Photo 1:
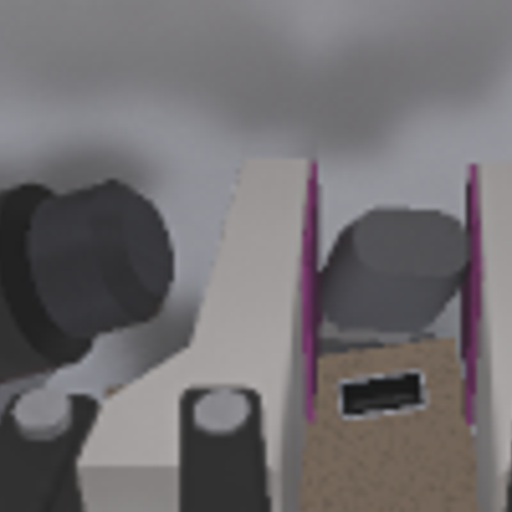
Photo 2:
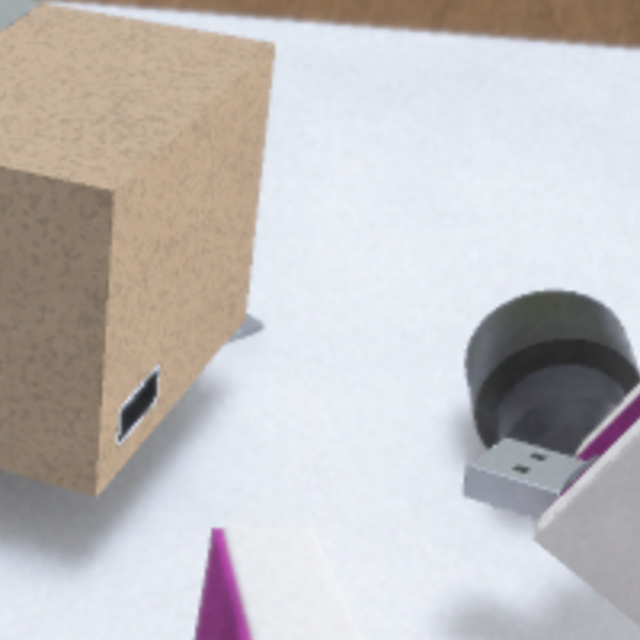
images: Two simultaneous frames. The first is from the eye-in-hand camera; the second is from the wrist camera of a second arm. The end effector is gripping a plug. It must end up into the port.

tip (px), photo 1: (360, 323)
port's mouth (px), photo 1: (382, 394)
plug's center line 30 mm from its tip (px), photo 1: (408, 247)
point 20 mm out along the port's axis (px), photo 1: (381, 357)
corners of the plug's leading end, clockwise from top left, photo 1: (314, 303), (407, 309), (406, 344), (312, 337)
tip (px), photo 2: (483, 466)
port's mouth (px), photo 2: (138, 404)
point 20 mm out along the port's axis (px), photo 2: (277, 443)
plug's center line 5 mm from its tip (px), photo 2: (521, 477)
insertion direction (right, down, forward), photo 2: [-0.86, -0.26, 0.44]
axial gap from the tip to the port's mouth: 46 mm
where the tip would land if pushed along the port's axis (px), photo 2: (148, 377)
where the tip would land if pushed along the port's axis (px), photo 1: (365, 415)
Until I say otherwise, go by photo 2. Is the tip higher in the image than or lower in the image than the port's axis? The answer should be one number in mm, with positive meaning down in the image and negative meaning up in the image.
-4
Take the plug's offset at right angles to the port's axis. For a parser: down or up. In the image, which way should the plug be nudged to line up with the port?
down
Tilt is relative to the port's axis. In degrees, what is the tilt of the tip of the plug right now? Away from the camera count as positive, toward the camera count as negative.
+11°
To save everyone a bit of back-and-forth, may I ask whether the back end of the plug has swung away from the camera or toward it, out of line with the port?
Toward
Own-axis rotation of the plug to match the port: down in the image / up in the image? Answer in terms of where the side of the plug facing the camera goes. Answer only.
down
